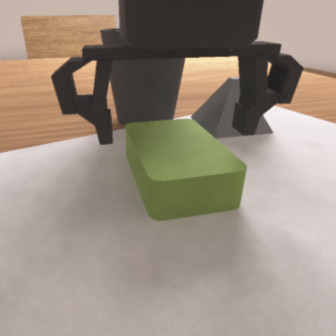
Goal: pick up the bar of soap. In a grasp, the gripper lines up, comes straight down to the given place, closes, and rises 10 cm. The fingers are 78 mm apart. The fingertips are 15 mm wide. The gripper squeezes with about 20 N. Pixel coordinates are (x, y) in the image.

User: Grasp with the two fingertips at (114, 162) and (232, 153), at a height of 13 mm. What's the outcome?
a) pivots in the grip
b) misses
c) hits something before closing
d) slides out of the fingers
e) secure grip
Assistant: e
